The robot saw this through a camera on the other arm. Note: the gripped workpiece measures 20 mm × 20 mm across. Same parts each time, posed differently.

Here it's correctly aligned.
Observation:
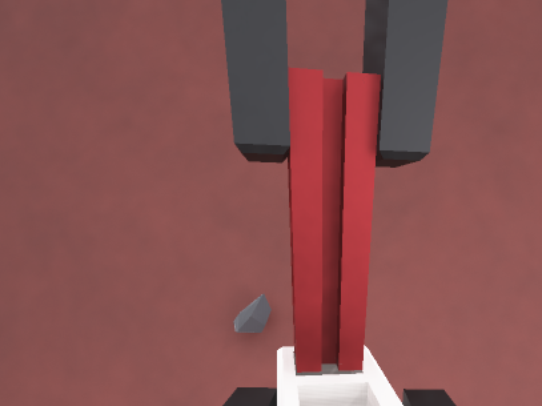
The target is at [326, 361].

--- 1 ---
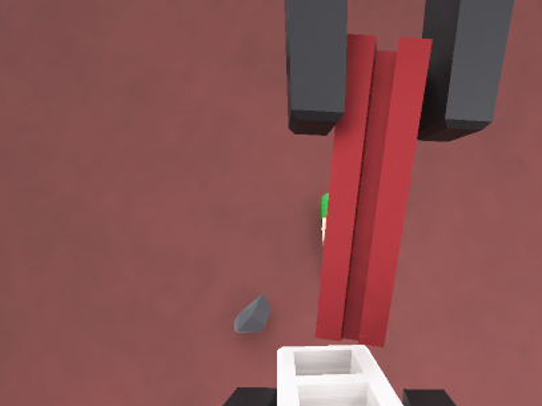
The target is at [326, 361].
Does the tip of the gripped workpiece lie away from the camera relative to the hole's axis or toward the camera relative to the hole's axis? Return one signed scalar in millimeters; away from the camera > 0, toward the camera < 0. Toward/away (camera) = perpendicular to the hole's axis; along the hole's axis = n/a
-1
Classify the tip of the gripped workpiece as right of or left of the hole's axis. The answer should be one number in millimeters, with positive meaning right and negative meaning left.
+8
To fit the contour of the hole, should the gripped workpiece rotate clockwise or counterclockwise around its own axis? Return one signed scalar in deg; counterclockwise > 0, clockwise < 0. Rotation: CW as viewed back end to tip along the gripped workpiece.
+16.7
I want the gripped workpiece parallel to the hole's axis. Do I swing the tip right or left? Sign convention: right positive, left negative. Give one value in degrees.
+5.0
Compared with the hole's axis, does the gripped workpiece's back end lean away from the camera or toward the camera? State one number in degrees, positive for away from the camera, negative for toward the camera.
+9.2
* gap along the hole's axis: 9 mm

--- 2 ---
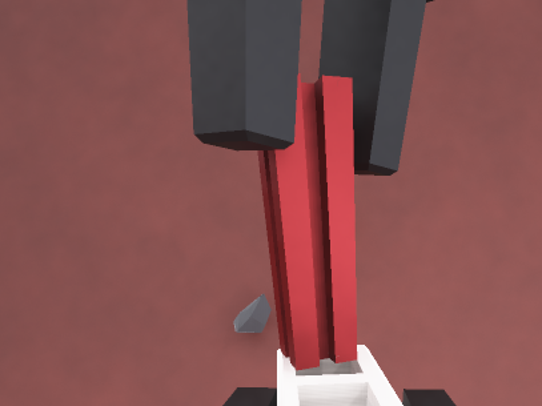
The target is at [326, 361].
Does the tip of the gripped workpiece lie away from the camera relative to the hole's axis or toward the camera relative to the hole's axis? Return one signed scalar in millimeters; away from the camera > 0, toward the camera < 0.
+2
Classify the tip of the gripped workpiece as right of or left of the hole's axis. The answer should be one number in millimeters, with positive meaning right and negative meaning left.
-3
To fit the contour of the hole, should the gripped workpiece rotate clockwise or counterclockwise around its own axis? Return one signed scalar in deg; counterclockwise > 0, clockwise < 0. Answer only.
-13.3
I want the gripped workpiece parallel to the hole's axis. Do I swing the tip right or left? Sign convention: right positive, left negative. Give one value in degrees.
-3.7
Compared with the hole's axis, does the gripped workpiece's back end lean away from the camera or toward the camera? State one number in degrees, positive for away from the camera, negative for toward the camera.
+2.0
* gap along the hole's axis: 1 mm

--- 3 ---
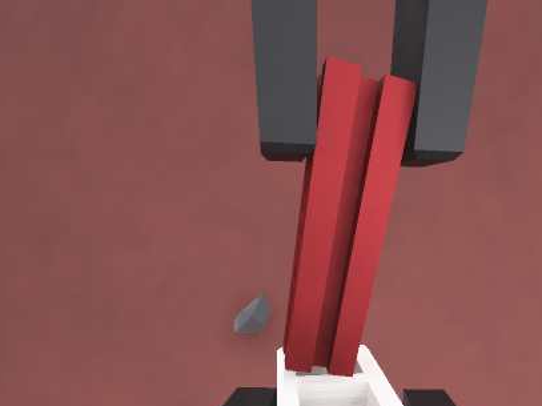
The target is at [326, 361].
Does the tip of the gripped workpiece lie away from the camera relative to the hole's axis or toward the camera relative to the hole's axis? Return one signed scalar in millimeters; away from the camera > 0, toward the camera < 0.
-4
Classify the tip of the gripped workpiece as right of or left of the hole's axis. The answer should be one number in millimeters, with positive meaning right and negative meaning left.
-3
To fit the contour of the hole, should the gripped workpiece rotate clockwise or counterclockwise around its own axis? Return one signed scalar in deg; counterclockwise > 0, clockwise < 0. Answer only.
-1.4
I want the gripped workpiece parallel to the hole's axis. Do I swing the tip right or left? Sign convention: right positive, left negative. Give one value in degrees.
+9.3
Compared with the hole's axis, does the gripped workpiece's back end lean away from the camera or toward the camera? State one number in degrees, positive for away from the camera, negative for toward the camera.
+1.3
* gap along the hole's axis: 2 mm

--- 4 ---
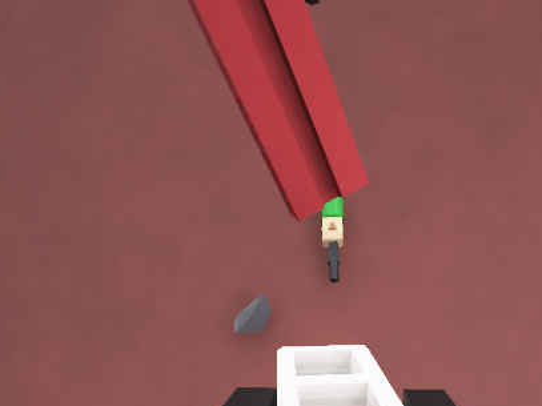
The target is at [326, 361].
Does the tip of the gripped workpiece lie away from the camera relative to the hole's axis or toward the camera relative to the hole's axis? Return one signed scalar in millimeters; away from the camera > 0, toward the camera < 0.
+5
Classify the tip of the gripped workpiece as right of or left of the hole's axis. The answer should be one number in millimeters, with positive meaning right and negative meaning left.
0
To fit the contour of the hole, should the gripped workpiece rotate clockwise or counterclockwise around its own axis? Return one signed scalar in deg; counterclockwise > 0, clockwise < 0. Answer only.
-3.5
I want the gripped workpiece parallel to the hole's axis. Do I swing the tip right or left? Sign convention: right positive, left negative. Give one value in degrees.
-26.2
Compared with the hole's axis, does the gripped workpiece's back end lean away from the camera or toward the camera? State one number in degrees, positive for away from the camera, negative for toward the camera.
-7.8
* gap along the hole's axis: 46 mm

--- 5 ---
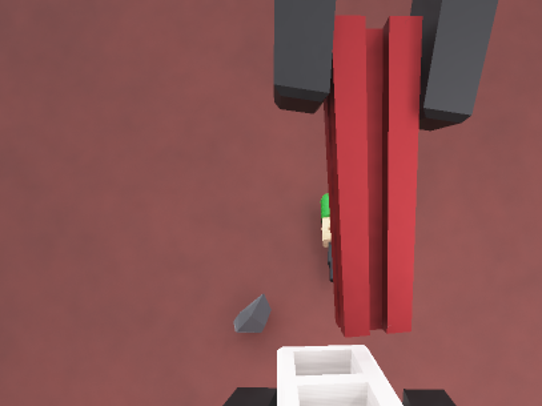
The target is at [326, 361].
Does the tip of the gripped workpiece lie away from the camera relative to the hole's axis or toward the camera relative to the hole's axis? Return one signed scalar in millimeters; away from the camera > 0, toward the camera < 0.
+3
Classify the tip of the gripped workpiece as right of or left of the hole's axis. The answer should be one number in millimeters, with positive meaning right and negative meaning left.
+14
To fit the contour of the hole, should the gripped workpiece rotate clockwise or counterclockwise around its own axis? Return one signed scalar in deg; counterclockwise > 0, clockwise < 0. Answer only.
0.0
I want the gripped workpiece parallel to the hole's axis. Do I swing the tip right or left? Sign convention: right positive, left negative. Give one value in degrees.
-4.5
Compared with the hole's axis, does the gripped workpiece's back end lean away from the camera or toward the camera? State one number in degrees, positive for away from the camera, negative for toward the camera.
+2.8
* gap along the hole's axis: 11 mm
